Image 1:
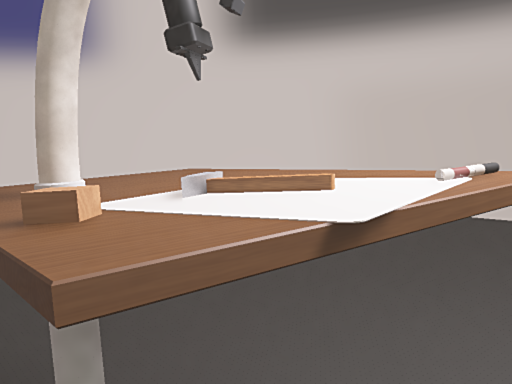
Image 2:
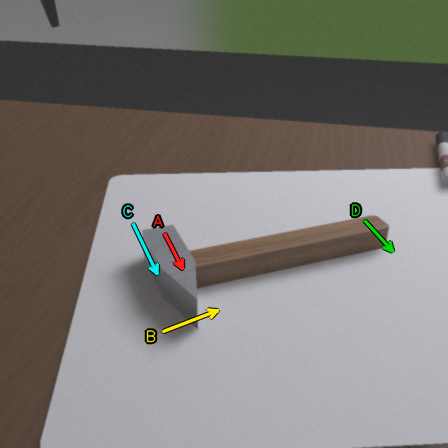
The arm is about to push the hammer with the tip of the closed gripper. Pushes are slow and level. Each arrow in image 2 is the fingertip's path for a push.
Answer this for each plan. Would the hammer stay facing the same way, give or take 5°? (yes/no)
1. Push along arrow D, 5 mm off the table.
no
